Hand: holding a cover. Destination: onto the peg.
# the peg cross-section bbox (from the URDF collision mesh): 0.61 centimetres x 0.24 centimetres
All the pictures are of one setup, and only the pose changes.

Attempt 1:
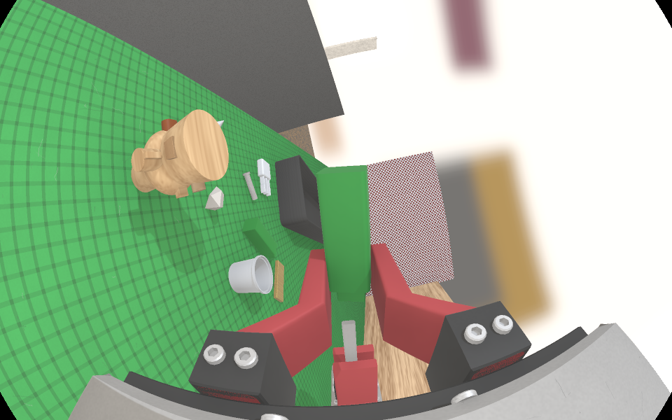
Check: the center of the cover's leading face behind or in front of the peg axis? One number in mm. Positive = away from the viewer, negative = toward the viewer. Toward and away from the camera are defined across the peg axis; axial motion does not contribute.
2.3
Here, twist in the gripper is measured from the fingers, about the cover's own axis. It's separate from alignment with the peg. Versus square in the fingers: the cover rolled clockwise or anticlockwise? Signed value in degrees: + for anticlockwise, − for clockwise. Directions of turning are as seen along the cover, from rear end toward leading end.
-10
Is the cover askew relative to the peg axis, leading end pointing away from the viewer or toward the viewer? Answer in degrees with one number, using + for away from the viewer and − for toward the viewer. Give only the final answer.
0
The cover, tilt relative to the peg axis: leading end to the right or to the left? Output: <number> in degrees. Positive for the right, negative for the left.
0
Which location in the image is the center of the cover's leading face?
(352, 296)
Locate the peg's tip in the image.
(348, 322)
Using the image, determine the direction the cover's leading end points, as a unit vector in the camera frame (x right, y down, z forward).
[0.08, 0.95, 0.30]

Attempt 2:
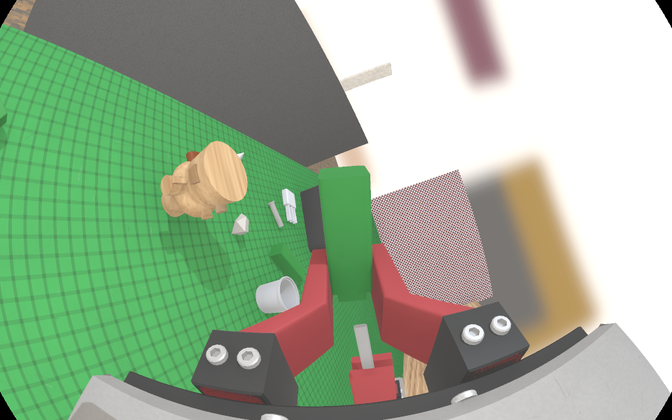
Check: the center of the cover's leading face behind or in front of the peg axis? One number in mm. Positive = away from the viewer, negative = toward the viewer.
0.8
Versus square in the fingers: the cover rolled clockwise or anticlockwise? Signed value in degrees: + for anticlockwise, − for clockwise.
-1
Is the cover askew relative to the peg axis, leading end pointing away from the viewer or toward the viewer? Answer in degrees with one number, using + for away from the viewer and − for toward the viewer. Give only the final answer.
13
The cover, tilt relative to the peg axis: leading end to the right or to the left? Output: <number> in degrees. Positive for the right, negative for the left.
-6
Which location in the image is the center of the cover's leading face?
(351, 295)
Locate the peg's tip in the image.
(360, 325)
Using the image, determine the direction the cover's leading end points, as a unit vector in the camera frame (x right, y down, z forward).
[0.08, 0.92, 0.37]

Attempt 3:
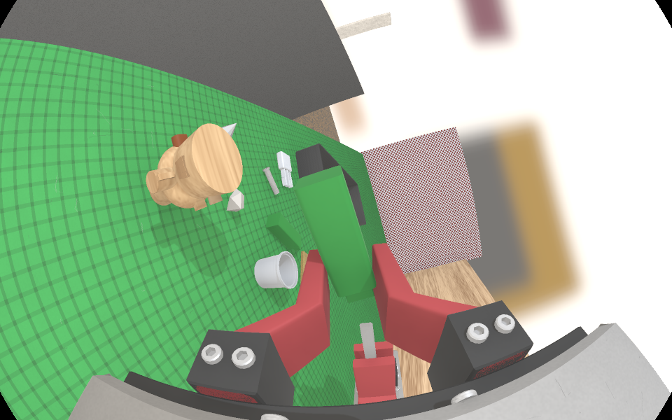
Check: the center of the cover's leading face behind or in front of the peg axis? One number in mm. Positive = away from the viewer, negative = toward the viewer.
2.4
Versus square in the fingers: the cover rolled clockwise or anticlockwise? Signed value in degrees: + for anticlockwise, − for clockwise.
0
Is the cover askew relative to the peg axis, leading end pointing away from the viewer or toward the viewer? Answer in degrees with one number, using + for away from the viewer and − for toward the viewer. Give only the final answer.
0
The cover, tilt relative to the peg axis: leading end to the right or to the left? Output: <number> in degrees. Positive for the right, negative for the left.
8
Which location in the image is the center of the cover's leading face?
(360, 294)
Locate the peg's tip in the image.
(366, 324)
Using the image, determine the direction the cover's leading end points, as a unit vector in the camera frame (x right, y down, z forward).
[0.31, 0.88, 0.35]

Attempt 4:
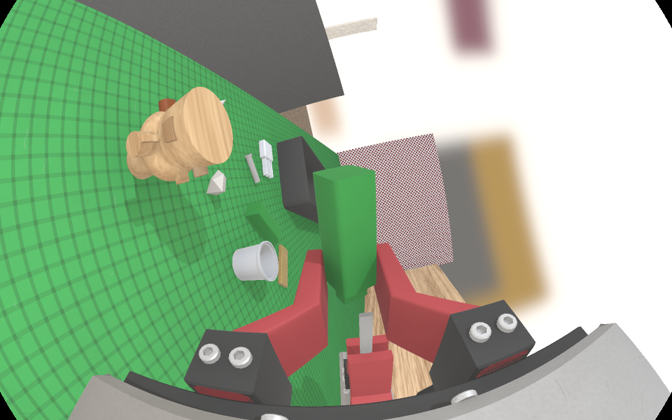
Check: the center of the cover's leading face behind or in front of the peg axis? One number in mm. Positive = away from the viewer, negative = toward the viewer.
5.7
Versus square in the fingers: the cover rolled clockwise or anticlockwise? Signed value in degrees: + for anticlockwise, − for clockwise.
29
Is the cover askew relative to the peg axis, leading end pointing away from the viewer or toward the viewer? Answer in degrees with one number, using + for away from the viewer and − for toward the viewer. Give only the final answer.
0
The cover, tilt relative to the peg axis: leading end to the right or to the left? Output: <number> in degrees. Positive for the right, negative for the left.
0
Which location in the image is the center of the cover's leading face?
(351, 295)
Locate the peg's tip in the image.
(366, 314)
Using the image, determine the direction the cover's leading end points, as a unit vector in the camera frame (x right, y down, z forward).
[0.08, 0.92, 0.38]

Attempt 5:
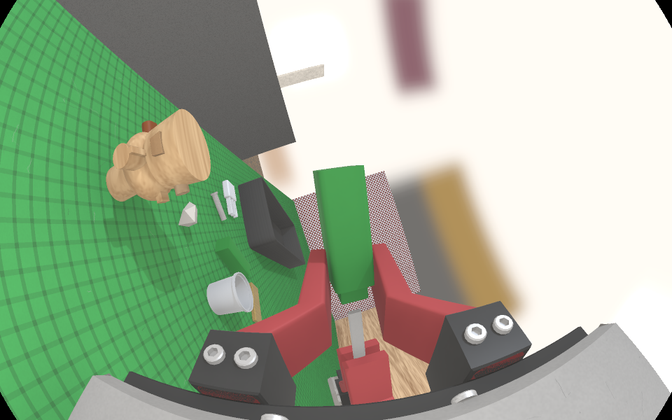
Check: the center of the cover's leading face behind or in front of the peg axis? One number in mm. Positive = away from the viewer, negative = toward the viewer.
-0.1
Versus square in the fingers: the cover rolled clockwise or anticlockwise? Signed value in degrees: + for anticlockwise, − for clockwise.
13
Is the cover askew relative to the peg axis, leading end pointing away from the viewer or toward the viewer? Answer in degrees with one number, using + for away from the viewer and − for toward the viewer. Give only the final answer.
0
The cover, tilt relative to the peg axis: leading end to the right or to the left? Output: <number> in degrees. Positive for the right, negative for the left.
0
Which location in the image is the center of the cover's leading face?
(352, 297)
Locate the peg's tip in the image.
(354, 311)
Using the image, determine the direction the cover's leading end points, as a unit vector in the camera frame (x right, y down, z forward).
[0.13, 0.97, 0.20]

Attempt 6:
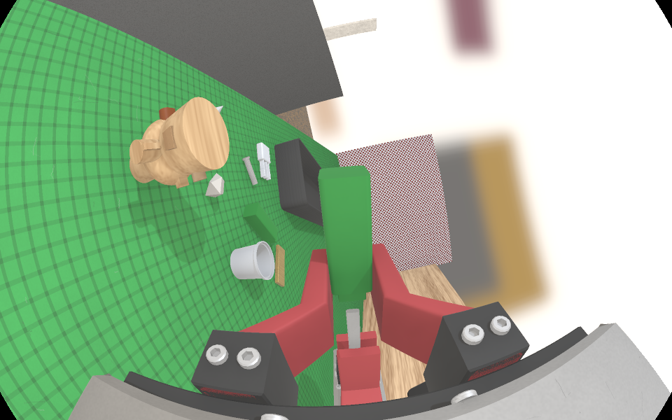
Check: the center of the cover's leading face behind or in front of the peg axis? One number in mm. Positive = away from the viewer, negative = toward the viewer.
0.0
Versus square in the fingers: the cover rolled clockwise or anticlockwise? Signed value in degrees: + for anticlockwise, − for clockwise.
0
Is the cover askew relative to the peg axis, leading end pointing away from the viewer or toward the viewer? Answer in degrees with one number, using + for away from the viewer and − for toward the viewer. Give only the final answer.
0
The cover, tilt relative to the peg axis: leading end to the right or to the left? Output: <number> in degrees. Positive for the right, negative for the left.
0
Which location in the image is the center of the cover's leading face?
(351, 295)
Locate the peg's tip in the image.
(352, 310)
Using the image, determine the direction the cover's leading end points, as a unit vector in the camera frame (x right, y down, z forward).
[0.08, 0.92, 0.37]

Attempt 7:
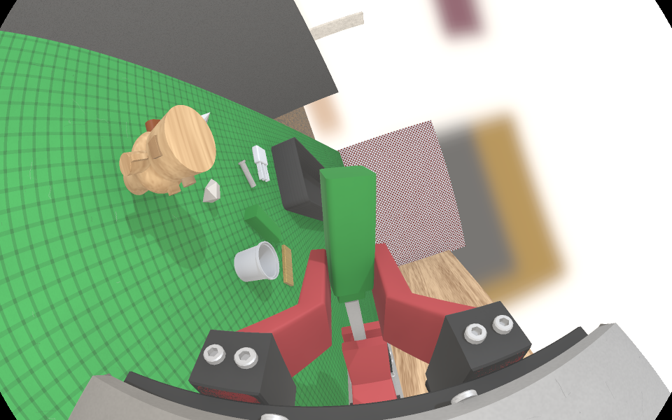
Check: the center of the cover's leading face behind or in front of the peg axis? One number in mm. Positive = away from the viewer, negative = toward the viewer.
0.0
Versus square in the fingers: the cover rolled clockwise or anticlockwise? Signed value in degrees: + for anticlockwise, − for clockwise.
11
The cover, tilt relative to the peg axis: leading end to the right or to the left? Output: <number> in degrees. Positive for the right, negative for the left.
-8
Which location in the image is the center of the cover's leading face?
(350, 295)
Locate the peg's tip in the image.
(351, 300)
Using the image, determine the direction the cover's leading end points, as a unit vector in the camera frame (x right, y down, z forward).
[0.05, 0.93, 0.37]

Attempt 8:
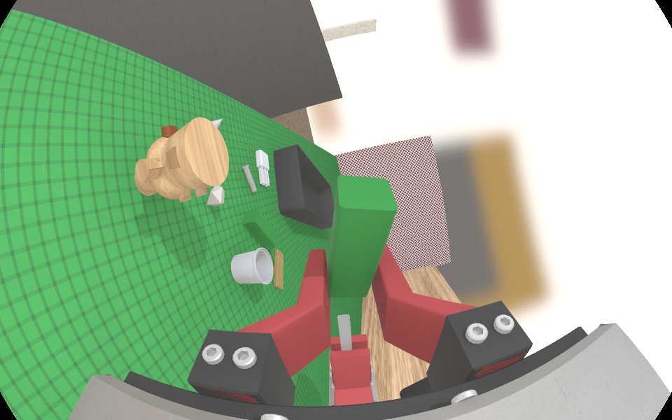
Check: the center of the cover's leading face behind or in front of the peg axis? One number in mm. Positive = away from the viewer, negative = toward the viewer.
-1.8
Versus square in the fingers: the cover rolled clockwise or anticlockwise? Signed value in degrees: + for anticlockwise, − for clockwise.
-1
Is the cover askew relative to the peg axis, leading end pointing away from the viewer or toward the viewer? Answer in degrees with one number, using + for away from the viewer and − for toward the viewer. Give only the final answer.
18
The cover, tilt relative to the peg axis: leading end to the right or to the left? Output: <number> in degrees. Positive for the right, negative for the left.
-9
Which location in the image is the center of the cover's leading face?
(344, 290)
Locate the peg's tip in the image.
(343, 316)
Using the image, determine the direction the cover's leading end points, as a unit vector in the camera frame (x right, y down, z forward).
[-0.09, 0.77, 0.63]
